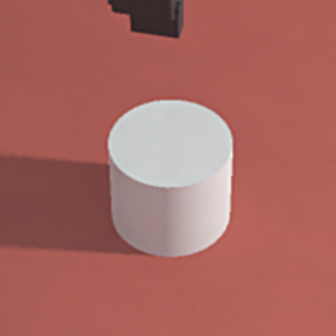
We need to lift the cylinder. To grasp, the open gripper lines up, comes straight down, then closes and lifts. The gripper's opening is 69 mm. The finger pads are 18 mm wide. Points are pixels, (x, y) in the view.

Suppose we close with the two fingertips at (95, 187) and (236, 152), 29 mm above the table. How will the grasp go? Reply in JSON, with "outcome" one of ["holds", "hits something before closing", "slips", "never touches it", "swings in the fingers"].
{"outcome": "holds"}
